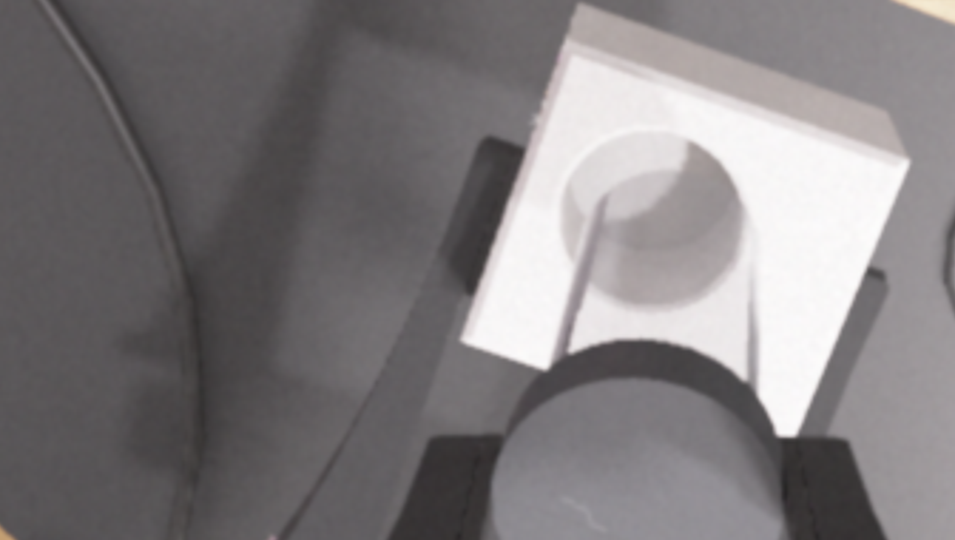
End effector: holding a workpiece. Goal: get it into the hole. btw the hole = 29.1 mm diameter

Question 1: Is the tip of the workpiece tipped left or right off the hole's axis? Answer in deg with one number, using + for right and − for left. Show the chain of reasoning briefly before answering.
Tip at (671, 250)
50 mm back along its center line: (644, 449)
If it were straight, that would be at (668, 408)
The difference has a component of 22.0 px left
At about 9.21 px/mm, that's 22.0 / 9.21 = 2.4 mm
Its back end leans asin(2.4 / 50) = 3° that way, so its tip points right
Answer: +3
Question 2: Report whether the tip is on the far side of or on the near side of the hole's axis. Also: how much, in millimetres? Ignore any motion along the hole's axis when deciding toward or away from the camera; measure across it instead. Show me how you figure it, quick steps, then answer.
Tip at (671, 250), hole at (650, 221)
Gap along the axis ≈ 30.0 mm
Pushed straight in, it lands at (673, 184)
Its miss has a component of 37.7 px to the near side
Scale that way ≈ 6.11 px/mm
Offset = 37.7 / 6.11 = 6.2 mm
Answer: near side, 6.2 mm
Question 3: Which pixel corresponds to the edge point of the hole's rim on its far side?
(646, 307)
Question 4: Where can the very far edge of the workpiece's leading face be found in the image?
(668, 323)
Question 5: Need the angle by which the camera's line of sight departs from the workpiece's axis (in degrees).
26°
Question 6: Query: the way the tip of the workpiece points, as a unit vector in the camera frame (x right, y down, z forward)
[0.06, -0.36, 0.93]
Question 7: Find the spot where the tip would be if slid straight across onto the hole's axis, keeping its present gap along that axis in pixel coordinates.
(646, 291)
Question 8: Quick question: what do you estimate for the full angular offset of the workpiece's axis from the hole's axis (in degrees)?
6°
